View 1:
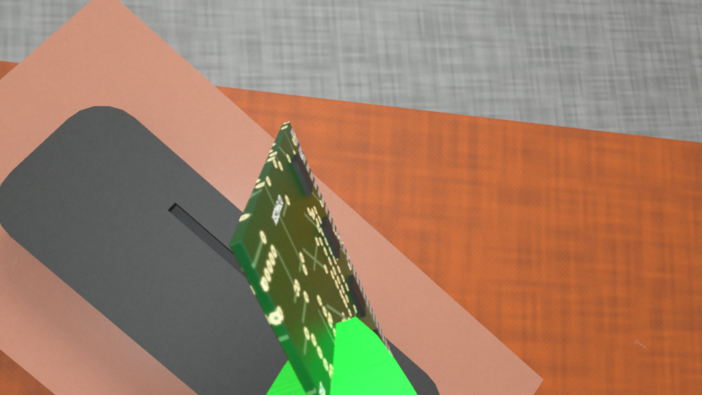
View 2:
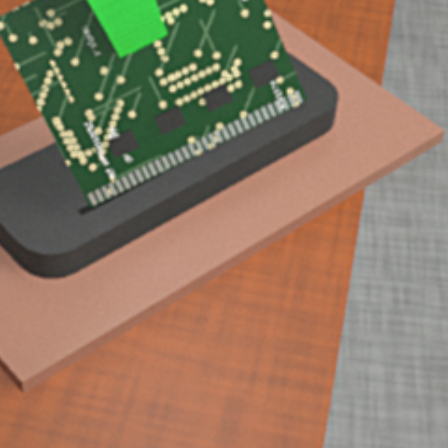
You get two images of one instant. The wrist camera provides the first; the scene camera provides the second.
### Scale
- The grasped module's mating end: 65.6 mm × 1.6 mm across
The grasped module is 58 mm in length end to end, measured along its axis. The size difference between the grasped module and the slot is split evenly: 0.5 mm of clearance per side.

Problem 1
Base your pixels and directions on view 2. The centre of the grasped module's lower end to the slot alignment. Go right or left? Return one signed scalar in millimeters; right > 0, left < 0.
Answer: -7.3
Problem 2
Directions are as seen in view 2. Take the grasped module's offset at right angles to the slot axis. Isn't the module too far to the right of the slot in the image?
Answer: Yes
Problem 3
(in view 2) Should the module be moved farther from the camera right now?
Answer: Yes
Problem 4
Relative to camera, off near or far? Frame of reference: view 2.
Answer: Near
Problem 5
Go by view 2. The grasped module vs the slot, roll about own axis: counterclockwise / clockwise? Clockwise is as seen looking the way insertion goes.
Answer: clockwise
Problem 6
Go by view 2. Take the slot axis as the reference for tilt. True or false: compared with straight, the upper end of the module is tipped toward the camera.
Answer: False
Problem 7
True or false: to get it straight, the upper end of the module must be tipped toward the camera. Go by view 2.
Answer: True
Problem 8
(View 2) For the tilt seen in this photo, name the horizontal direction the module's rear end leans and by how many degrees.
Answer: Left, 27°
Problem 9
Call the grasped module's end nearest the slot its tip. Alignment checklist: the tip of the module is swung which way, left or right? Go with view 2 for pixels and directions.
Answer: right
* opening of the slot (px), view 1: x=275, y=296
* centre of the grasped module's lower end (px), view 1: x=345, y=256
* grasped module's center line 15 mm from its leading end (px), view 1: x=345, y=290
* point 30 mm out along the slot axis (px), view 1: x=291, y=300
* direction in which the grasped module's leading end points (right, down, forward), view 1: [0.00, -0.34, 0.94]
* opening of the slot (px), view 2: x=172, y=164
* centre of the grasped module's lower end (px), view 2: x=199, y=153
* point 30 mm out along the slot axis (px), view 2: x=176, y=83
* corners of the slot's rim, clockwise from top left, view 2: x=77, y=210, x=253, y=117, x=258, y=122, x=82, y=215
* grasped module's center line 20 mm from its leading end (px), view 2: x=169, y=90
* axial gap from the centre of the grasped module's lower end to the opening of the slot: 17.9 mm
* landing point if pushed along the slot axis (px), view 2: x=195, y=200
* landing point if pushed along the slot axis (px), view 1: x=330, y=259
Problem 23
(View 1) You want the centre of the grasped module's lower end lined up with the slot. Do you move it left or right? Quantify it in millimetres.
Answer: 13.5 mm left
